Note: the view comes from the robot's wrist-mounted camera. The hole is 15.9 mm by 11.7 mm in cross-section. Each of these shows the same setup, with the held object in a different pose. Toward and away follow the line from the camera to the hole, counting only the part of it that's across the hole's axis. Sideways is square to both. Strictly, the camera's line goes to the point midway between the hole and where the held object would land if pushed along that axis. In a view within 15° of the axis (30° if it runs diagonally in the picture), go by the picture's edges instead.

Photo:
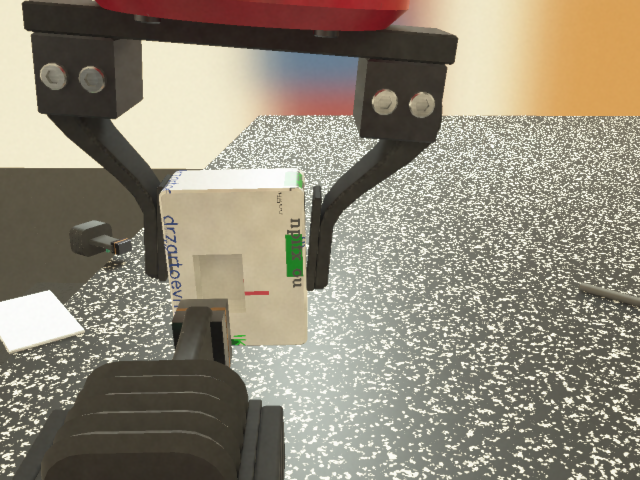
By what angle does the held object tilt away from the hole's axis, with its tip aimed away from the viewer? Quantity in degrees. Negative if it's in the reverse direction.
0
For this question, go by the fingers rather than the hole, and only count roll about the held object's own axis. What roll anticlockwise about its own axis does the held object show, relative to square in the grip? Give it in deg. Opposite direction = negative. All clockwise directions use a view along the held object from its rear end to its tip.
0

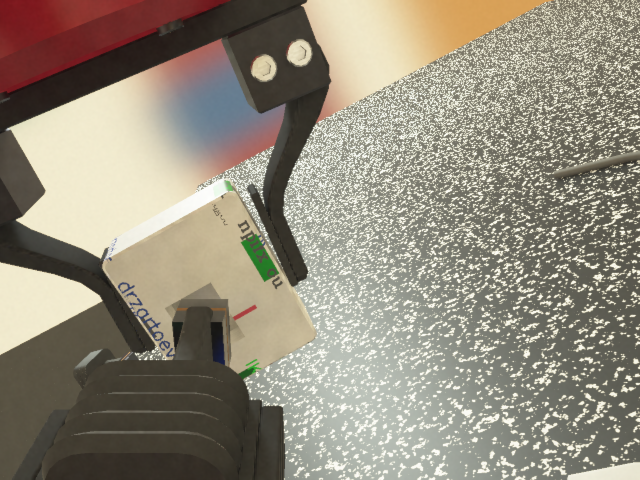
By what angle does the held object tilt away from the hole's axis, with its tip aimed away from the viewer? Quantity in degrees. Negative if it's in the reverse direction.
-6
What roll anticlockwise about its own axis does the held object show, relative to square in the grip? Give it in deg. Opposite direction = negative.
-1

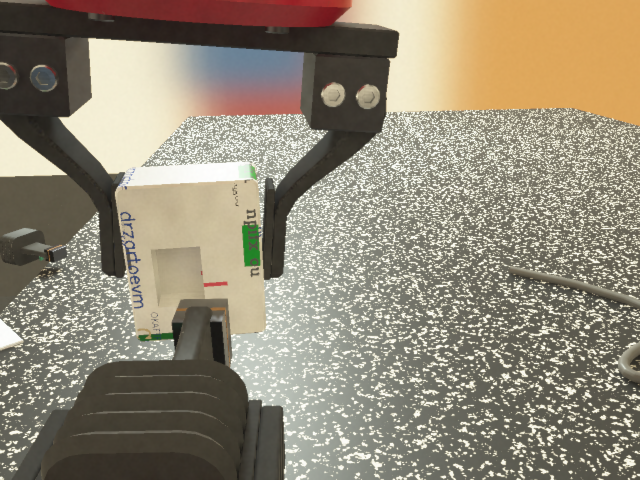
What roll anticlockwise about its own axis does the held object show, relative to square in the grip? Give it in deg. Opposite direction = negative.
0

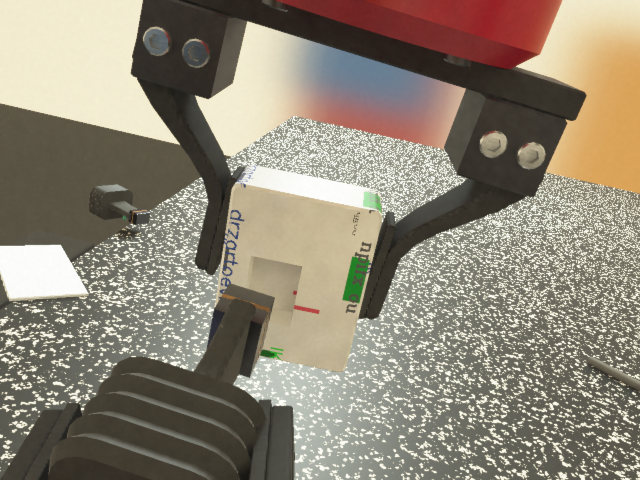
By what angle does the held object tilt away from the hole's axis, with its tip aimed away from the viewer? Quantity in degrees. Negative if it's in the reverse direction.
-8
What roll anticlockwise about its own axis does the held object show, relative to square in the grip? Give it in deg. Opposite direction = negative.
-14

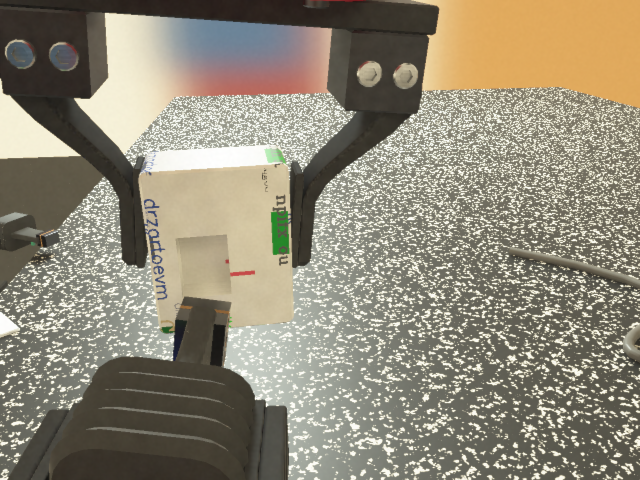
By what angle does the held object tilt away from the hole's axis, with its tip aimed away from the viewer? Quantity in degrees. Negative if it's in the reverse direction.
1
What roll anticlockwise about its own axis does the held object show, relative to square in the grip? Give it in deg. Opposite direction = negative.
-9

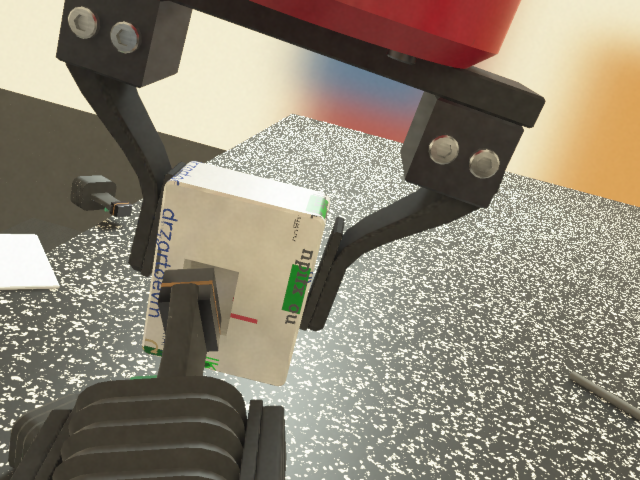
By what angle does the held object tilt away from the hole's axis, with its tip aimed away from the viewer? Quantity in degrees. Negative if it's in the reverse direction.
-9
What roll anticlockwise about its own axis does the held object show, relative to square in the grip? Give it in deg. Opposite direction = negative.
0

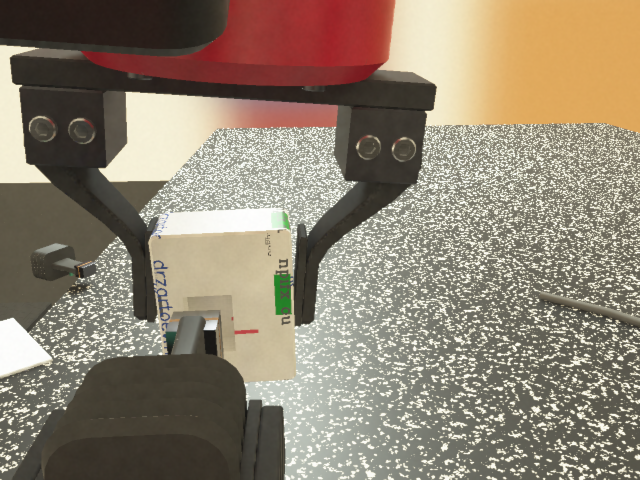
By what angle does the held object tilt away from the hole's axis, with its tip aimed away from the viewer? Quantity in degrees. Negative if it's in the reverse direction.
4
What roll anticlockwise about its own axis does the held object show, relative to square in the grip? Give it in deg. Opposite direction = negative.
0

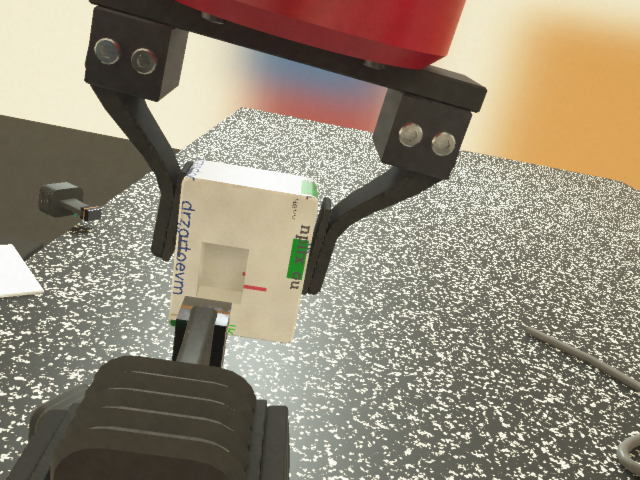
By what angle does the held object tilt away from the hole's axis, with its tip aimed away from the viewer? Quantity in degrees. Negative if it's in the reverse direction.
0
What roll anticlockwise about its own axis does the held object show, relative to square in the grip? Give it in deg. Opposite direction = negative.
-11
